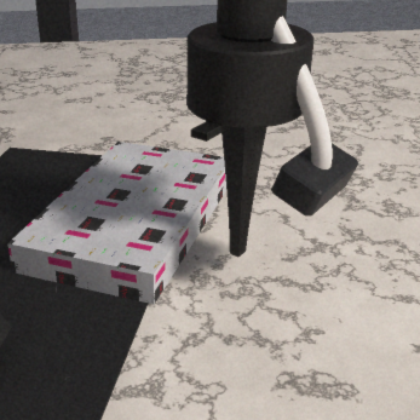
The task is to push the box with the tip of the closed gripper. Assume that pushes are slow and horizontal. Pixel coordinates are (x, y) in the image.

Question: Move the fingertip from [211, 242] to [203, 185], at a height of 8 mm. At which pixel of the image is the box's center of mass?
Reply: [133, 209]

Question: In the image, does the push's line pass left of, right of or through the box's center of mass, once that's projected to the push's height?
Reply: Right of it

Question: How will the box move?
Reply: It slides, and turns counterclockwise by about 10° (seen from above).
